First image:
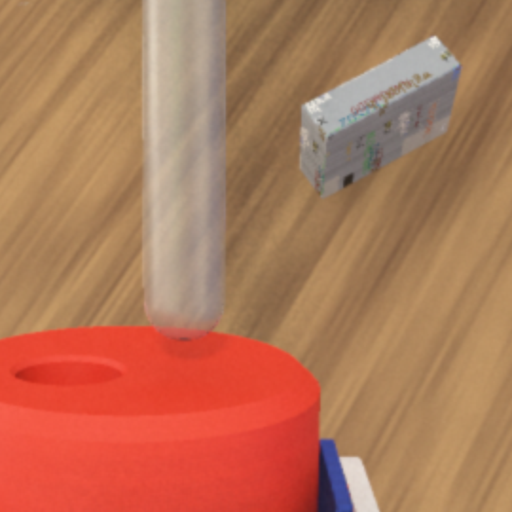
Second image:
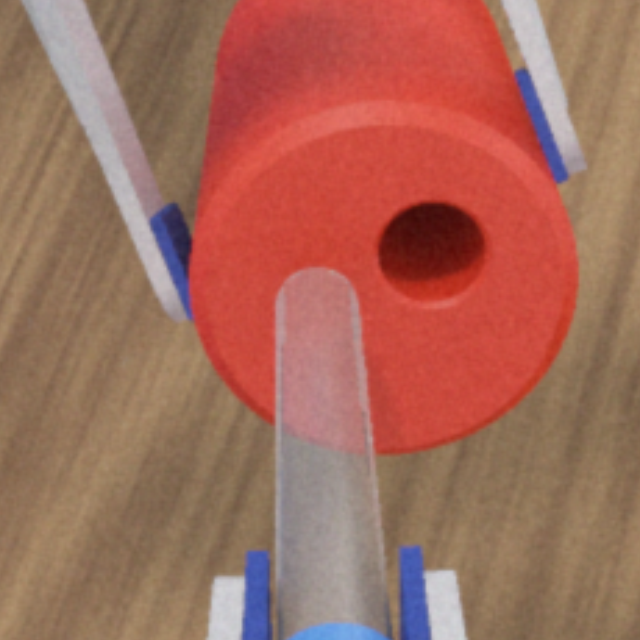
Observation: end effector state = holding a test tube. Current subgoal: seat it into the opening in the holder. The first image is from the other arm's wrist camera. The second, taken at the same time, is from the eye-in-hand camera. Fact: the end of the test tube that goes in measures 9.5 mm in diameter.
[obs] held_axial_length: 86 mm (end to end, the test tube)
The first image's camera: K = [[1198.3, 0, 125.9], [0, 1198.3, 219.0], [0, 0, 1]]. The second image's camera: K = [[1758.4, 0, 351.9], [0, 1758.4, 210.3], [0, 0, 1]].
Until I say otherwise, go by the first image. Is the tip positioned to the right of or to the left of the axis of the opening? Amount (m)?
0.0138 m right
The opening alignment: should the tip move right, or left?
Left
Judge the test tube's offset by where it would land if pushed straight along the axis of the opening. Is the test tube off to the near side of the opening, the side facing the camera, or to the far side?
near
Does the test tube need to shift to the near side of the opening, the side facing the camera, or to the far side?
far
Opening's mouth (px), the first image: (68, 369)
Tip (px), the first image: (184, 339)
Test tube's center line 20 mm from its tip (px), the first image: (184, 169)
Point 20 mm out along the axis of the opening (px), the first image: (67, 204)
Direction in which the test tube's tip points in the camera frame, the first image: [0.01, 0.99, 0.13]
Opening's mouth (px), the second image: (432, 255)
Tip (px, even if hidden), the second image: (316, 291)
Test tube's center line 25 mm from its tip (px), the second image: (321, 393)
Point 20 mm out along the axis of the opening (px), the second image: (446, 330)
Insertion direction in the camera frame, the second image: [-0.03, -0.38, 0.92]
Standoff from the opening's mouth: 0.0044 m
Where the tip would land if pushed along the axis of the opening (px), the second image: (315, 275)
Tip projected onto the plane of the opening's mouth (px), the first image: (184, 375)
